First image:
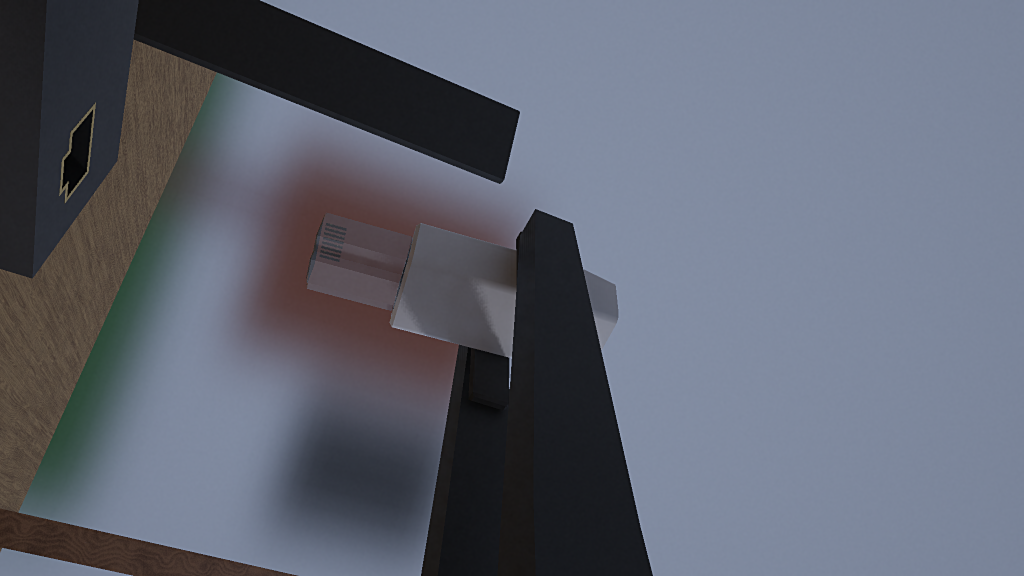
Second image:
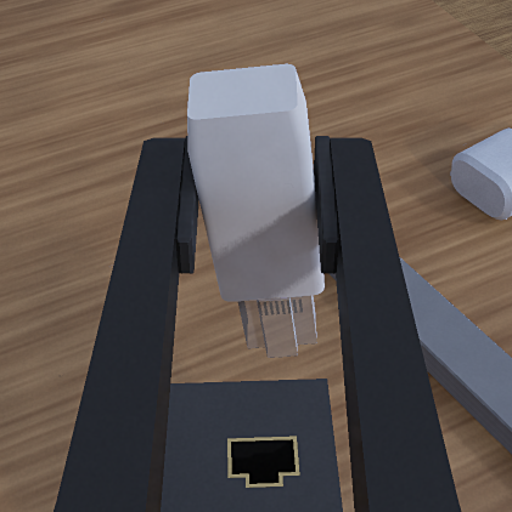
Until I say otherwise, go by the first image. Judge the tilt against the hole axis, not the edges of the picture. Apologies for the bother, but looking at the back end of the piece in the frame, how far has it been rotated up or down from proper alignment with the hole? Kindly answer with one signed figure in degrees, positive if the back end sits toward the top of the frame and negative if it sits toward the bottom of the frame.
+4°

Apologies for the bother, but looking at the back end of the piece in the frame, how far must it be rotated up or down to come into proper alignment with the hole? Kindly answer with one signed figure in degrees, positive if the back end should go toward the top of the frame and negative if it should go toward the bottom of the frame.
-4°

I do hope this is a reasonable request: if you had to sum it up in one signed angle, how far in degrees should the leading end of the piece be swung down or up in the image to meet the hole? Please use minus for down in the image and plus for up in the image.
+4°

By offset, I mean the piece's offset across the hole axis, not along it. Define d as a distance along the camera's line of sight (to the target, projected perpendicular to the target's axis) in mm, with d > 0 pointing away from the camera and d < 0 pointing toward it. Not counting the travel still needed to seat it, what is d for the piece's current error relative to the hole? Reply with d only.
2

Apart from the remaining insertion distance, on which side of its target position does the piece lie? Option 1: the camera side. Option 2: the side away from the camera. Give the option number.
2

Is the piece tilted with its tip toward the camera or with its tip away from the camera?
It's tilted 6° with its tip away from the camera.

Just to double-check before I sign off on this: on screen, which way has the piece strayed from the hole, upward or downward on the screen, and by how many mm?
Downward, 2 mm

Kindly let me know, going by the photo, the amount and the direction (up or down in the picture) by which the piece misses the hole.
Down, 2 mm
